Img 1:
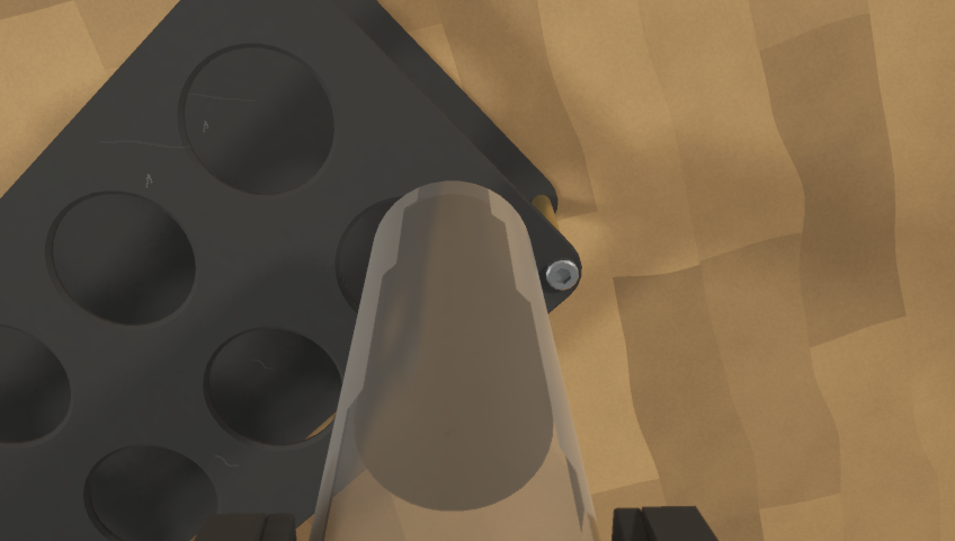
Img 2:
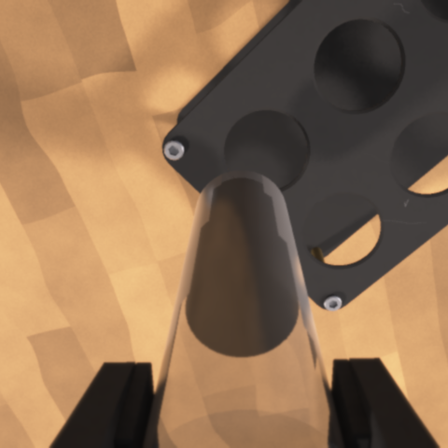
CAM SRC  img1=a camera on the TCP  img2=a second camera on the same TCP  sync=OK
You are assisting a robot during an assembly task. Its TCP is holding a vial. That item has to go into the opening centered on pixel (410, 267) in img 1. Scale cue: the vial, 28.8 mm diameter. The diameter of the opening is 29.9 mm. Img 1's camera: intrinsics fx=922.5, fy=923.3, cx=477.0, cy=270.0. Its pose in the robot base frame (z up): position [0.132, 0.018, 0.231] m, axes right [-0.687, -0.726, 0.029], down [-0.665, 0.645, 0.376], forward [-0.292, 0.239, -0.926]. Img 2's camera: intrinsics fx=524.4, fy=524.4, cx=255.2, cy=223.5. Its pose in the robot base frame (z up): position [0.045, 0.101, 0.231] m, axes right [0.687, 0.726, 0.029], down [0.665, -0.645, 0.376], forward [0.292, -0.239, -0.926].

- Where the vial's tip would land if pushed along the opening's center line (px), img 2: [241, 187]
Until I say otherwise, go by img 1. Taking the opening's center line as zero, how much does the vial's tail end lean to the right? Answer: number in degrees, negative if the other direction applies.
0
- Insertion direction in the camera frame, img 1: [-0.03, -0.38, 0.93]
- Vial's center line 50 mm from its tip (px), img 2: [242, 290]
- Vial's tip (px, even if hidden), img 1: [452, 255]
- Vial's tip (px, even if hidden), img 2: [241, 212]
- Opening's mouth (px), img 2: [265, 152]
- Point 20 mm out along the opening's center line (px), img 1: [406, 306]
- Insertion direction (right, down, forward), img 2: [-0.03, -0.38, 0.93]
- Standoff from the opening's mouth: 26 mm
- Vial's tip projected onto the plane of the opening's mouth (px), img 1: [451, 209]
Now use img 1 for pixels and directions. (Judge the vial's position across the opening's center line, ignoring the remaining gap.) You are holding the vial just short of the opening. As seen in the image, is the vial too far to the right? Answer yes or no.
Yes
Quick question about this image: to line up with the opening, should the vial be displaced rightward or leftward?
It should be displaced leftward.
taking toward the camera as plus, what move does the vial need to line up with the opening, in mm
-13 mm
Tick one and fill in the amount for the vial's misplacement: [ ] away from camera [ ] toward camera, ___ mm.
Toward camera, 13 mm
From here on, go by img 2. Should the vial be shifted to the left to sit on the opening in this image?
No
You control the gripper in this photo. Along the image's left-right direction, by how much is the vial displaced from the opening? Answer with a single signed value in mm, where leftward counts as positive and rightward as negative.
+10 mm
